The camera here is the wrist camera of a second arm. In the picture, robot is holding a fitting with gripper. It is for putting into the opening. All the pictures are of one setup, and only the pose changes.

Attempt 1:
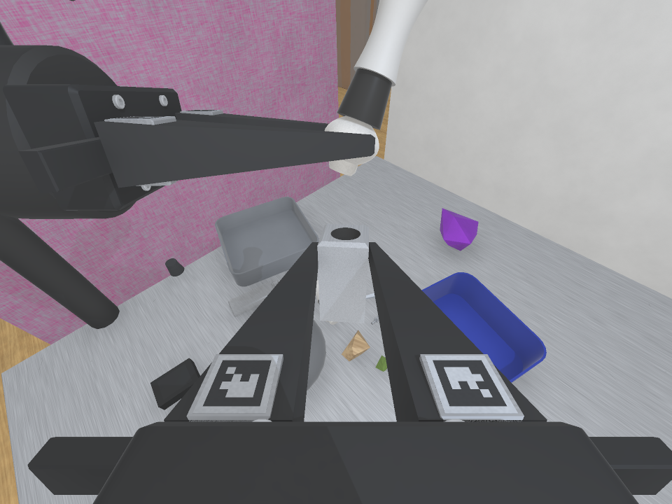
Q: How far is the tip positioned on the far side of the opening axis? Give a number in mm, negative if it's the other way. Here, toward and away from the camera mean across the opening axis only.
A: +12

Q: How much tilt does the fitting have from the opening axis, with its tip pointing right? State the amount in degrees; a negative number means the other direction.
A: -20
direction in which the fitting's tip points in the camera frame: [-0.34, 0.87, 0.36]

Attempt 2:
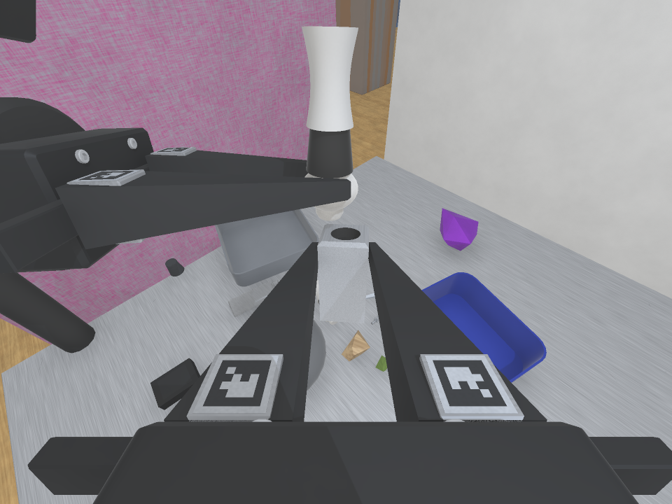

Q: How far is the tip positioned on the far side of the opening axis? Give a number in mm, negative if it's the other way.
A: +6

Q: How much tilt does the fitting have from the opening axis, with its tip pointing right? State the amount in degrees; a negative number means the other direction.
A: -1
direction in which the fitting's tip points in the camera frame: [-0.02, 0.80, 0.60]

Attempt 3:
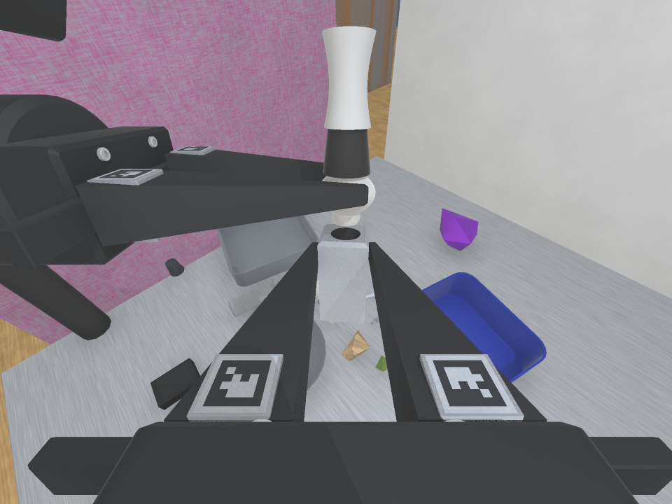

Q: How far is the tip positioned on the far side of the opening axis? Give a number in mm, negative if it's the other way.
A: 0

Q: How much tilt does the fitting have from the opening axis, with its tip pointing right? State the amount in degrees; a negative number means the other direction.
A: 0
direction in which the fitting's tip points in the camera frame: [0.00, 0.88, 0.48]

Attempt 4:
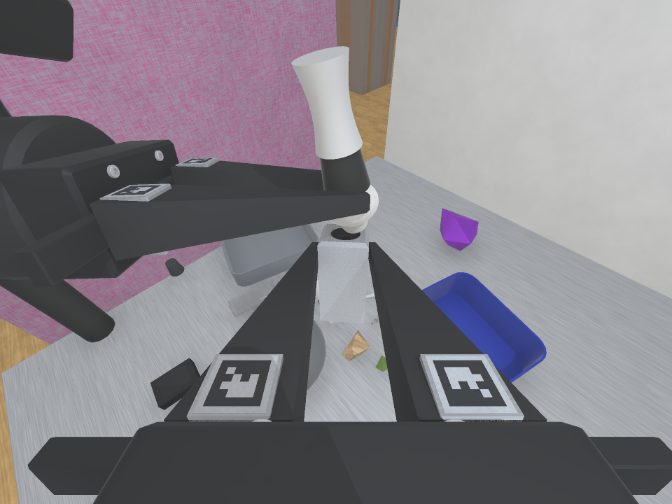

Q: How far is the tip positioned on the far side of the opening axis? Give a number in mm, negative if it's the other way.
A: +5

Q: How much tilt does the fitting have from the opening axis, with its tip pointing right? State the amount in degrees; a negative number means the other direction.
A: +11
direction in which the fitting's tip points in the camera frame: [0.20, 0.69, 0.69]

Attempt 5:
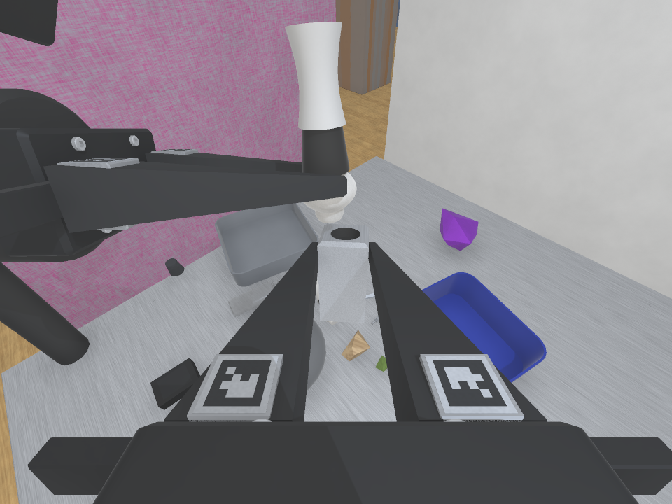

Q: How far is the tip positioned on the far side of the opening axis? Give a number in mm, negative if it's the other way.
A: +2

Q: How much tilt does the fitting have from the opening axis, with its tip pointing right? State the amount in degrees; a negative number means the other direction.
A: +4
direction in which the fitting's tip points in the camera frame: [0.06, 0.82, 0.57]

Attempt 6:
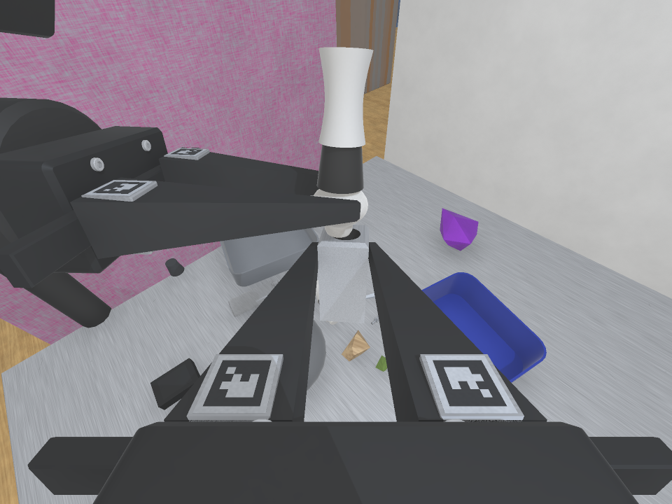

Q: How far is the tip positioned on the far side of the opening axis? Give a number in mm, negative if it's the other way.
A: 0

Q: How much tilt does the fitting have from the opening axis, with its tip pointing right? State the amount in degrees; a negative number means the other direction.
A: -2
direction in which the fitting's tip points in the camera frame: [-0.03, 0.85, 0.53]

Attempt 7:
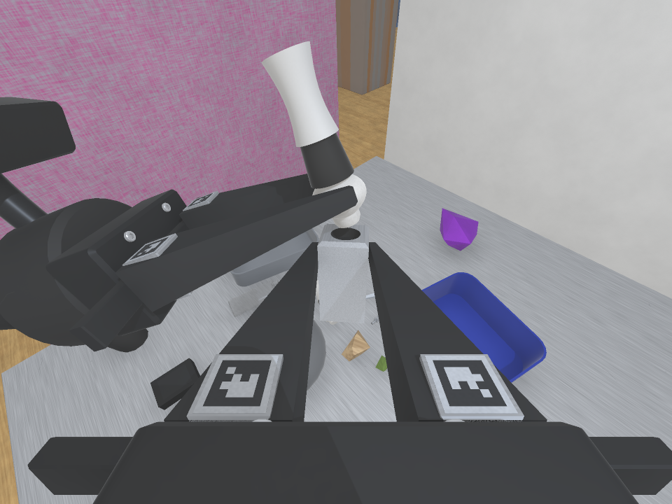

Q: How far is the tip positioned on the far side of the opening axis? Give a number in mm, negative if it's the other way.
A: +4

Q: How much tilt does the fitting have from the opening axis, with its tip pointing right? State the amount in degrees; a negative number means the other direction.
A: +20
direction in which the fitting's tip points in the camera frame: [0.34, 0.80, 0.50]

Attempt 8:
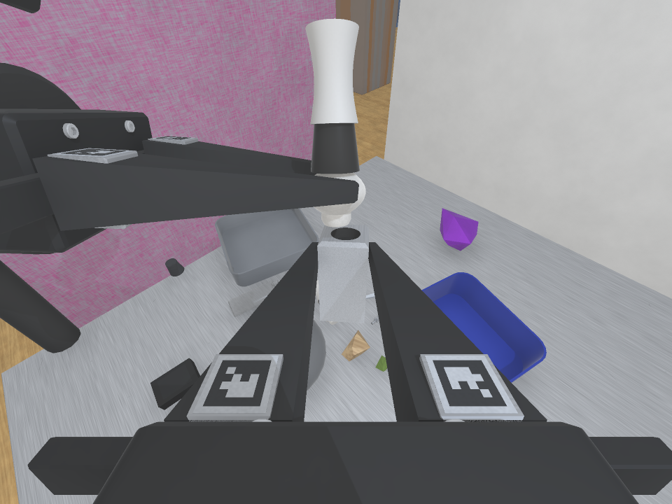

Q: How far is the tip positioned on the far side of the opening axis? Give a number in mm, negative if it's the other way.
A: -6

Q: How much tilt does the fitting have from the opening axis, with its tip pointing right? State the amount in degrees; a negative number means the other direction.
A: +1
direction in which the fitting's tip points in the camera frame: [0.02, 0.92, 0.39]
